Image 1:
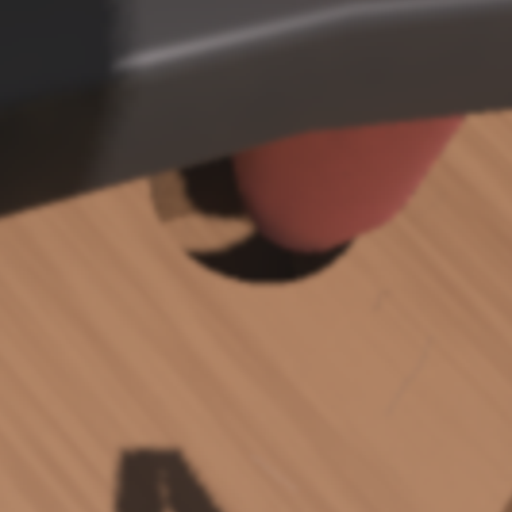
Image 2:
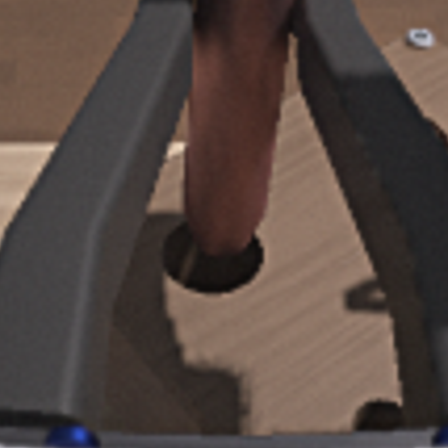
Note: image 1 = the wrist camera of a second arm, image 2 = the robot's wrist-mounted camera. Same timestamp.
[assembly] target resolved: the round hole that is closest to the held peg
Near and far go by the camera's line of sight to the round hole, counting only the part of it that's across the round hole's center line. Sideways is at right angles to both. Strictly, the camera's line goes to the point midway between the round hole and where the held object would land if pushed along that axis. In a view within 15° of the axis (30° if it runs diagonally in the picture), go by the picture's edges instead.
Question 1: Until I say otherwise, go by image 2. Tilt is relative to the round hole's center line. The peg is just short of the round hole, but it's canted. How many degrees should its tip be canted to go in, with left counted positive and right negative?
-3°
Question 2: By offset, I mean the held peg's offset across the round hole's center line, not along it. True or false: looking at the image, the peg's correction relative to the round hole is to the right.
False
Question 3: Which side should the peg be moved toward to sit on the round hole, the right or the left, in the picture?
left
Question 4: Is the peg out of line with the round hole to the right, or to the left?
right
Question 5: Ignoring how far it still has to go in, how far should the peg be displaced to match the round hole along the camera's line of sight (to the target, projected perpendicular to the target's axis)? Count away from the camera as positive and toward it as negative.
-3.6 mm
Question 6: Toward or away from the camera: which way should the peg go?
Toward the camera
